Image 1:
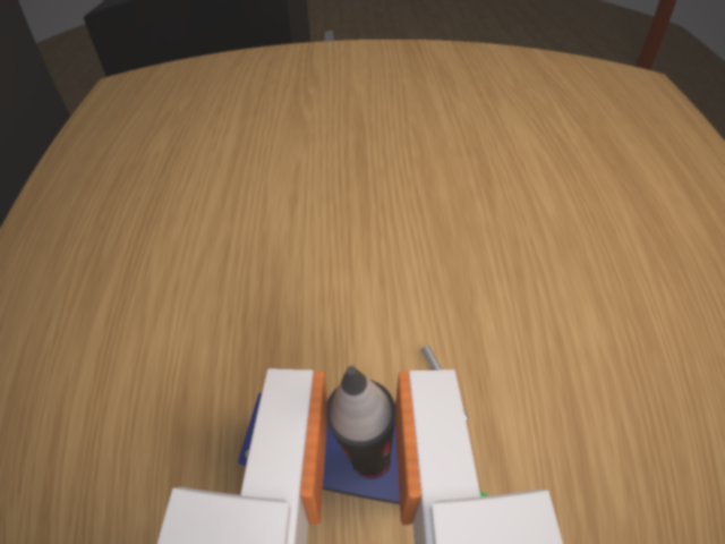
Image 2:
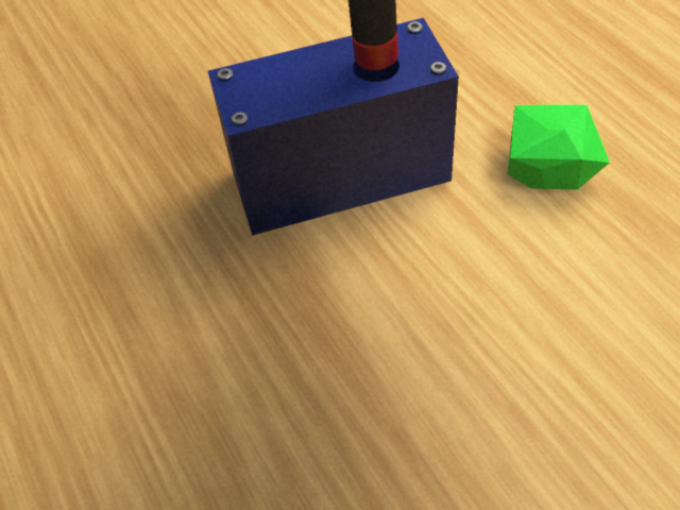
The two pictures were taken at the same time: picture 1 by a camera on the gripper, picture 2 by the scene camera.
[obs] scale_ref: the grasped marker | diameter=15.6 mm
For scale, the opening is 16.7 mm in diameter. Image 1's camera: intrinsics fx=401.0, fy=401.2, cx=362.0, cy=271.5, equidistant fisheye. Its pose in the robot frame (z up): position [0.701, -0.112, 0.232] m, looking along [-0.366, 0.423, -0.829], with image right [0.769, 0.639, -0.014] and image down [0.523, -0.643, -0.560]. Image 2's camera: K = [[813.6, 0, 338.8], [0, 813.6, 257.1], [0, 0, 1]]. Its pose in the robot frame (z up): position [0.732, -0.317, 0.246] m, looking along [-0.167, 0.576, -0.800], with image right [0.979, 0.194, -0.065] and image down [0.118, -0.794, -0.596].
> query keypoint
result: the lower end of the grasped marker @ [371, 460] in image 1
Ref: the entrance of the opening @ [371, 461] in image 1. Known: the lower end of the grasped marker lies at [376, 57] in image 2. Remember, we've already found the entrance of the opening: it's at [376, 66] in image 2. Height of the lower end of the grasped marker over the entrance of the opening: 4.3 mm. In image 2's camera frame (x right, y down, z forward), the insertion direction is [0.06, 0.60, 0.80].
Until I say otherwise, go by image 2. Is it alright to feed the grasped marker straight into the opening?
Yes. It's lined up and straight, so slide it straight in.
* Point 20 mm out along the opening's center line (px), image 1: [371, 454]
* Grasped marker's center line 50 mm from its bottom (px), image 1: [367, 440]
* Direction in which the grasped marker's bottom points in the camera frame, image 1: [0.05, 0.56, 0.83]
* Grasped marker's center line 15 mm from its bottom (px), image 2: [373, 22]
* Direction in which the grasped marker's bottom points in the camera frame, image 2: [0.10, 0.58, 0.81]
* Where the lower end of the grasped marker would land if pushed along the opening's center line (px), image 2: [376, 66]
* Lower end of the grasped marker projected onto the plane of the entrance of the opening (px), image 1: [371, 461]

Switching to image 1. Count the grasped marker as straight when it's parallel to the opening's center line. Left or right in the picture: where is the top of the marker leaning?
Left

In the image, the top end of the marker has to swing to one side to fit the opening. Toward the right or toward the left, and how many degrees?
Toward the right, 2.1°
